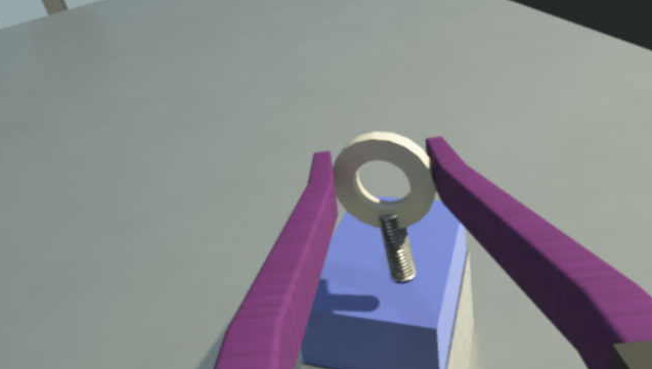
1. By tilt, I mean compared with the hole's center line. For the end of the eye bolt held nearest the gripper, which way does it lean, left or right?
left

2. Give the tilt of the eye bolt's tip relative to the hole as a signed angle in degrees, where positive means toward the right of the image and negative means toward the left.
+5.6°

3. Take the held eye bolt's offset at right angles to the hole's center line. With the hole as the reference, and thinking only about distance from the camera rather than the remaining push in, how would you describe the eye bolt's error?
Closer to the camera than the target

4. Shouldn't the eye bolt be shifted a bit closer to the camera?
No

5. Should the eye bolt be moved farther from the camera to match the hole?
Yes

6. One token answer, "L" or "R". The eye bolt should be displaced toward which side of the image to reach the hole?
L

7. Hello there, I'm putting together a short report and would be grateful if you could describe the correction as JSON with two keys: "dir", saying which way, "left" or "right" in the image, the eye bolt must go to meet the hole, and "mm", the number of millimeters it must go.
{"dir": "left", "mm": 1}
